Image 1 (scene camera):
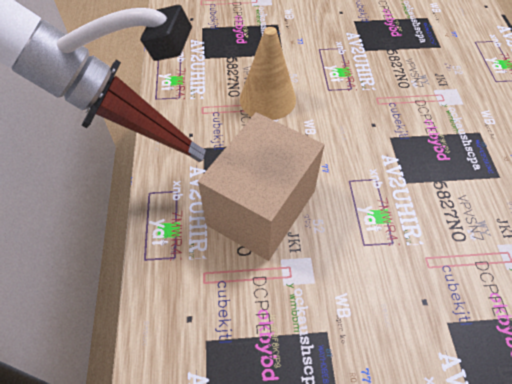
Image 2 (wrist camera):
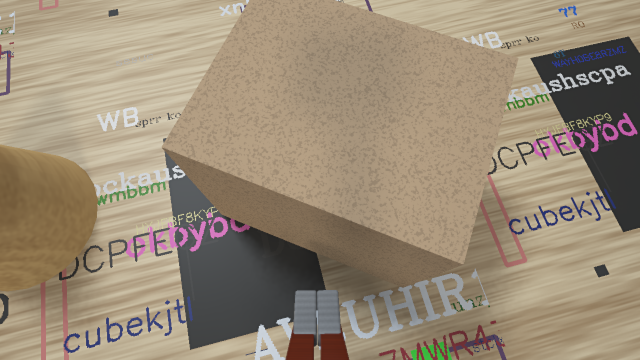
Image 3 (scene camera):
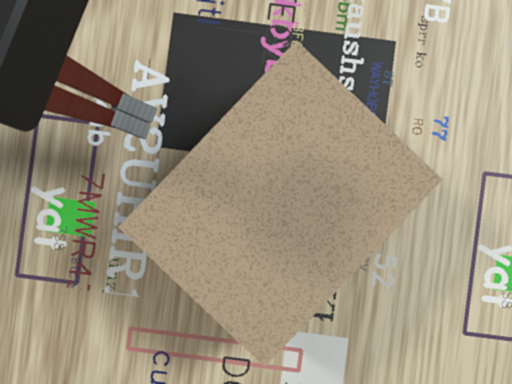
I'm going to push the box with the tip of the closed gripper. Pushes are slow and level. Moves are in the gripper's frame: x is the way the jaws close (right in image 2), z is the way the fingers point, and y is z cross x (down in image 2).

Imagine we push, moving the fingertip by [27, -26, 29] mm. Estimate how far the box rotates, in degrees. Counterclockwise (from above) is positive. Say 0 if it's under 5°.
16

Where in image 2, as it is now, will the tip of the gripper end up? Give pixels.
[381, 196]

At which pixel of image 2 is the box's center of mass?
[341, 151]
